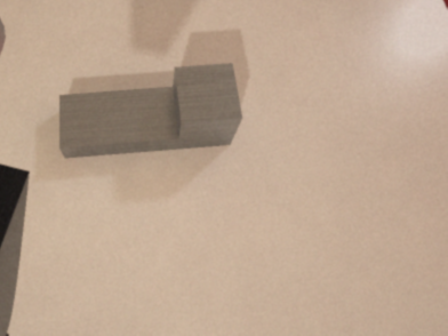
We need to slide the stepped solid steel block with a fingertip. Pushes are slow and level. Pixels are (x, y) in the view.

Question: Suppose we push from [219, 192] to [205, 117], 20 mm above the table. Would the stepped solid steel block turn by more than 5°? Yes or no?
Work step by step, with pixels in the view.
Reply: In the view, it goes mostly up.
The center of mass is at [162, 114].
The push's line passes right of the center of mass.
Pushing up, right of the center of mass, turns it counterclockwise.
Answer: Yes
